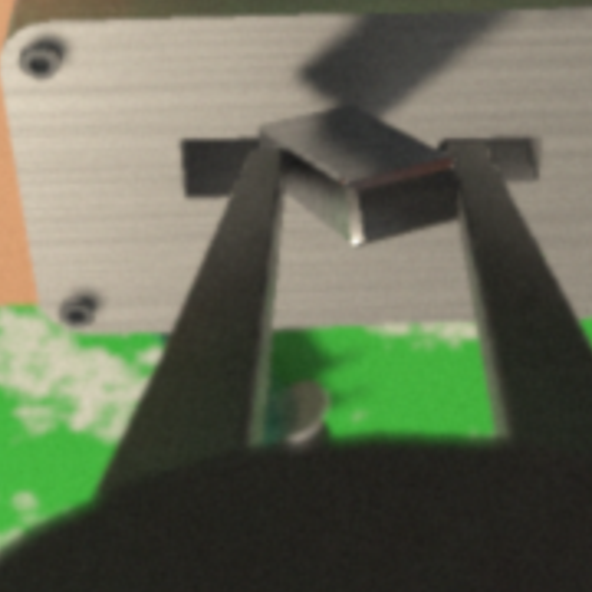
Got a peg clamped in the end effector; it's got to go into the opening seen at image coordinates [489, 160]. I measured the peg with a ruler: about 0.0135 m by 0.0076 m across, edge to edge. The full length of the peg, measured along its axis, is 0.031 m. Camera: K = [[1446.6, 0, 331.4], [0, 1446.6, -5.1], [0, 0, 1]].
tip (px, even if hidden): (307,140)
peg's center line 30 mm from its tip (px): (403,200)
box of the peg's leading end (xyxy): [261, 108, 352, 172]
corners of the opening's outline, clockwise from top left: (438,138), (543,135), (538,182), (435,185)
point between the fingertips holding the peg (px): (367,161)
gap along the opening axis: 4.4 mm
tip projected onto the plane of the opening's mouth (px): (306,119)
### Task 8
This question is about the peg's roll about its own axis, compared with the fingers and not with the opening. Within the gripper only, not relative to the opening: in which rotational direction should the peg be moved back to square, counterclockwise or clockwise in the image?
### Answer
Clockwise
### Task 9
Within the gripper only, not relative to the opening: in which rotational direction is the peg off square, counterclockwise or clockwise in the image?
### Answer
Counterclockwise
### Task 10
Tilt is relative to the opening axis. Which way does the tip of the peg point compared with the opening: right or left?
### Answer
Left
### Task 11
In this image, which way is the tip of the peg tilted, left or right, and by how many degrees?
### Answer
Left, 23 degrees
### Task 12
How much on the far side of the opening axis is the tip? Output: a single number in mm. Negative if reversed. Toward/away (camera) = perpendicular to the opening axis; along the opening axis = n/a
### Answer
-11.0
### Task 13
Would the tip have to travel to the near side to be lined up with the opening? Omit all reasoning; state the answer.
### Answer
no
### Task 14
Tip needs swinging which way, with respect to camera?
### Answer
Toward the camera.
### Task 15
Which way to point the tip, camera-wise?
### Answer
Toward the camera.
